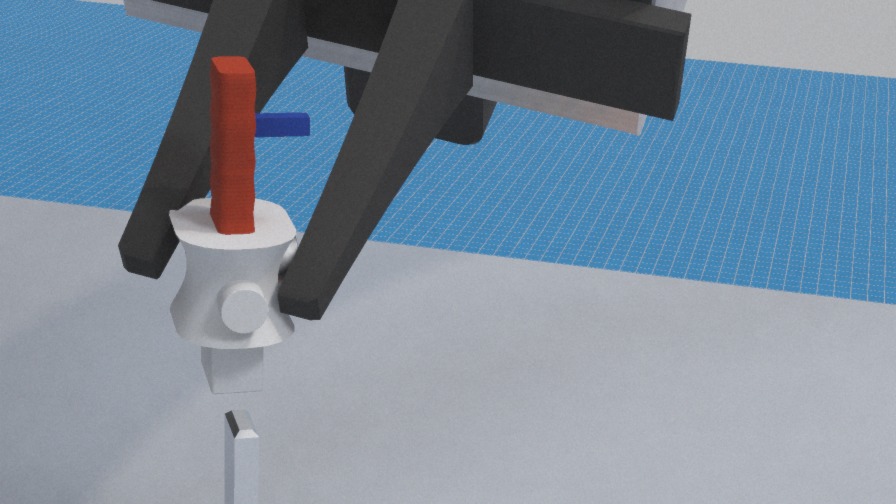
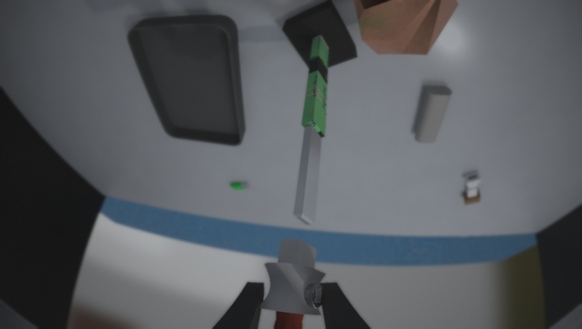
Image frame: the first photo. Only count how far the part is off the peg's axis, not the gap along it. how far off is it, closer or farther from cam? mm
closer, 2.5 mm

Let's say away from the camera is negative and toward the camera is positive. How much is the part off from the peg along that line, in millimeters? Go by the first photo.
+2.5 mm

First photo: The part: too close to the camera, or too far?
Too close

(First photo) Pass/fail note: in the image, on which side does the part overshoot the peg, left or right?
Left

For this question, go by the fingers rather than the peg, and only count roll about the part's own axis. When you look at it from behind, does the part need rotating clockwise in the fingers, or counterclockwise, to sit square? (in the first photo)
clockwise
